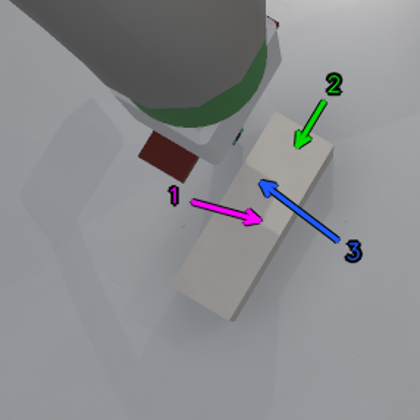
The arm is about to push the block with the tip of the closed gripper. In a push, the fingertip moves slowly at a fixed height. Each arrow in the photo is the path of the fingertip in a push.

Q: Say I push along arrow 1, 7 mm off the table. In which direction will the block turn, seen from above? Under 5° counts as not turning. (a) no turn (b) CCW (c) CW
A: a
